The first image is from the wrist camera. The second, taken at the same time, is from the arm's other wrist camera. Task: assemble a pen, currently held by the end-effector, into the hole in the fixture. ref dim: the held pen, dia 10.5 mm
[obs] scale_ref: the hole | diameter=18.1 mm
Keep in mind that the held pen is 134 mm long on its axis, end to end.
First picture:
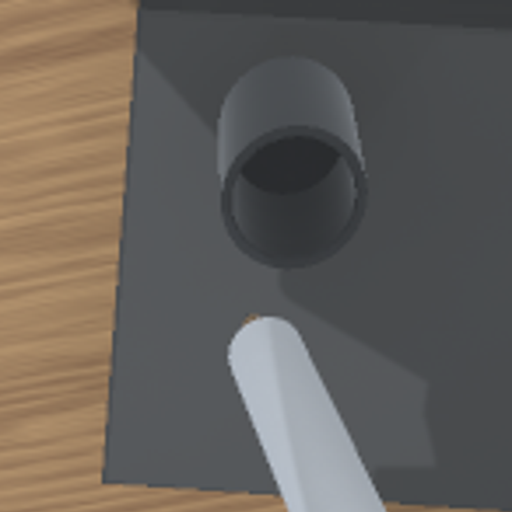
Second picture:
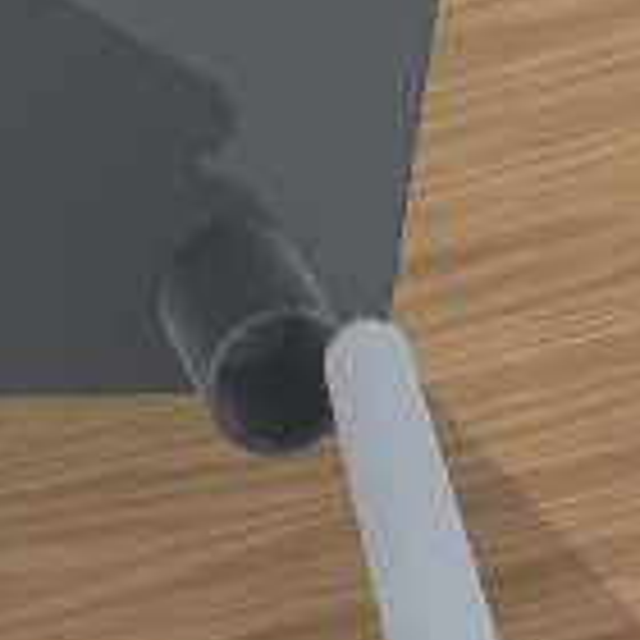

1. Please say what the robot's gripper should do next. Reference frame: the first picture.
Tilt the pen's tail end 8.4 degrees to the left, pivoting on its leading end. Shift the pen 7.8 mm to the right and 12.5 mm toward the viewer. Then guide it straight in.

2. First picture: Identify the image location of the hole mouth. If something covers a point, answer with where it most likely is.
[293, 199]

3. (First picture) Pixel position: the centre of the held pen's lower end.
[249, 316]

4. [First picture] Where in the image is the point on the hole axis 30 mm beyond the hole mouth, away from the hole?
[301, 275]

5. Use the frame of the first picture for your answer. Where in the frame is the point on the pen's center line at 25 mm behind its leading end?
[279, 383]

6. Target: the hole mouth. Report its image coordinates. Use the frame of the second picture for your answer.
[282, 383]

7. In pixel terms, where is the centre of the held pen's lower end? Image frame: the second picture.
[354, 316]

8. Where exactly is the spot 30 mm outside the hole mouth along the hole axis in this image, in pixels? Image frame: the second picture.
[335, 476]

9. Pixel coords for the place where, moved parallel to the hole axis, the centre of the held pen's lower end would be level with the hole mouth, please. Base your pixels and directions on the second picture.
[332, 283]

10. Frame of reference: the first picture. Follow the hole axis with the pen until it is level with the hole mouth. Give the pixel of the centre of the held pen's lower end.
[247, 286]

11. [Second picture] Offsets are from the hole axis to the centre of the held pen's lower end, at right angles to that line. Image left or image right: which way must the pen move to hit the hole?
Image left

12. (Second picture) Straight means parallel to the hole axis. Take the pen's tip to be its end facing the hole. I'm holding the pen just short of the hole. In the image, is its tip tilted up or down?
Up

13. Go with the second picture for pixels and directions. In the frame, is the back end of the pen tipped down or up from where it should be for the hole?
down
